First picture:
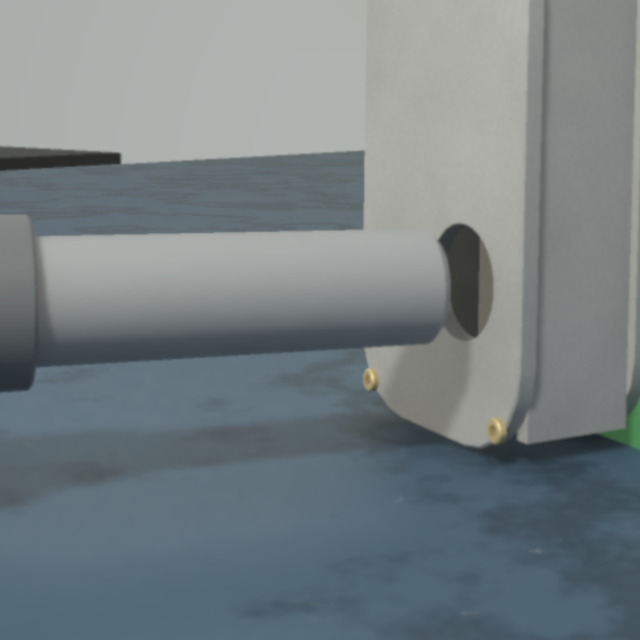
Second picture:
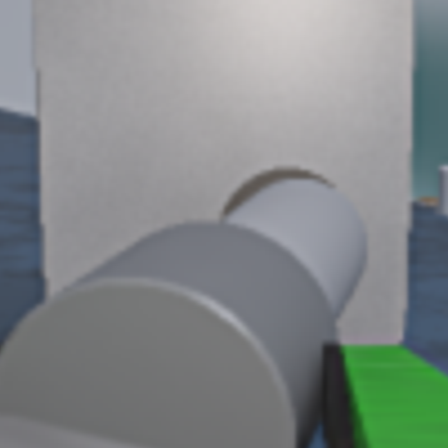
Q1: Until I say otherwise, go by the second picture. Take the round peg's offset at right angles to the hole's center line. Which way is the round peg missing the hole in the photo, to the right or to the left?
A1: It's missing it to the right.
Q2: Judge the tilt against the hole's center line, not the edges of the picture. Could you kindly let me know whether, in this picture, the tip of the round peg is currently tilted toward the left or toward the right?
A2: The tip is tilted toward the right.
